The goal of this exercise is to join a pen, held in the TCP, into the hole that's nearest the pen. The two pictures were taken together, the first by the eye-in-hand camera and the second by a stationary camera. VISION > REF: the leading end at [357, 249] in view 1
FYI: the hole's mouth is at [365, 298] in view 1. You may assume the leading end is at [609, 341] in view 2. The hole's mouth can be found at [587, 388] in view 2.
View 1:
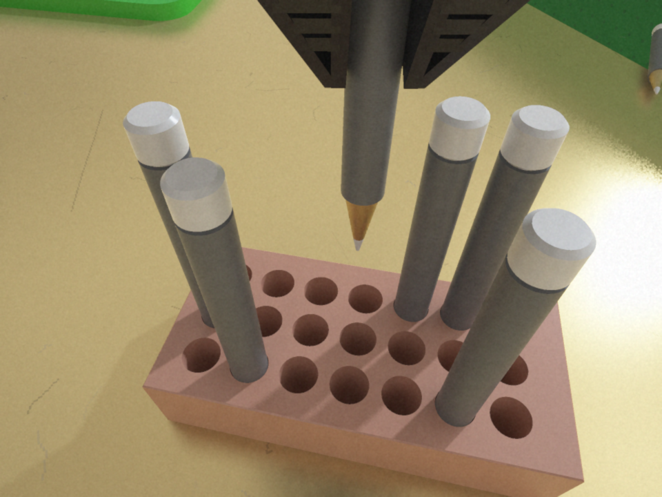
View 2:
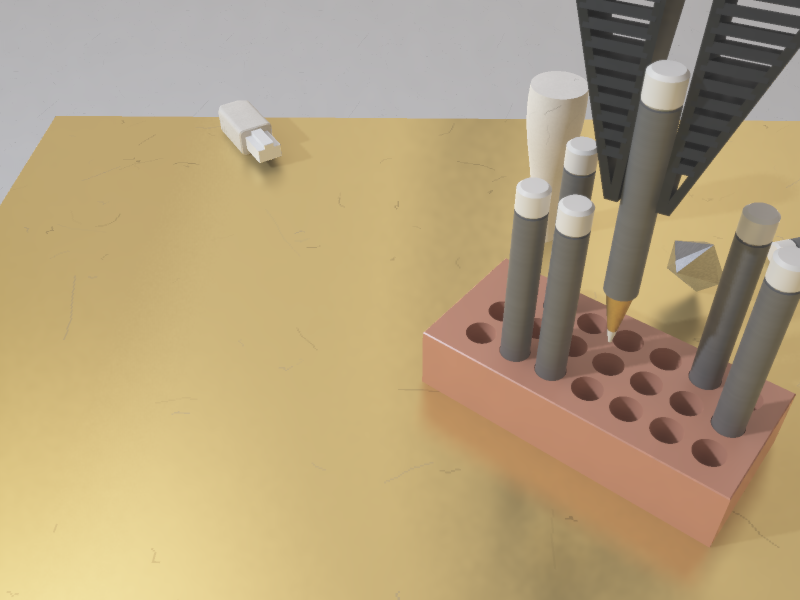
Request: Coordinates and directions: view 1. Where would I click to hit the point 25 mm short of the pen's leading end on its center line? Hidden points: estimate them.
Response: [363, 175]
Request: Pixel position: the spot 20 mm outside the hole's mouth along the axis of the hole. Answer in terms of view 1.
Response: [370, 256]
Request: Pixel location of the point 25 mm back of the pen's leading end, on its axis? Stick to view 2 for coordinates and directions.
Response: [623, 277]
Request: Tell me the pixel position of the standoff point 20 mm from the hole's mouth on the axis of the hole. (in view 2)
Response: [596, 344]
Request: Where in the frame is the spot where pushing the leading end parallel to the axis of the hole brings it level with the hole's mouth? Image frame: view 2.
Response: [598, 392]
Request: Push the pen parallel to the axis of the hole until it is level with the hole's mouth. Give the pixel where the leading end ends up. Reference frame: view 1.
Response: [353, 298]
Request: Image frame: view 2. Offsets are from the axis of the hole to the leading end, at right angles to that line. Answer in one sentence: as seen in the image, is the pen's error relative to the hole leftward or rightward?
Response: Its error is rightward.
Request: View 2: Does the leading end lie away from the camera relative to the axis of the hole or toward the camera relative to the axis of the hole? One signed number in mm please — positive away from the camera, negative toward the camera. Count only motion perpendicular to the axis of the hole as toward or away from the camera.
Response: -1
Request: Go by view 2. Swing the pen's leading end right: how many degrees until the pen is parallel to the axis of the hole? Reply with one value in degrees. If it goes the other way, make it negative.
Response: 0
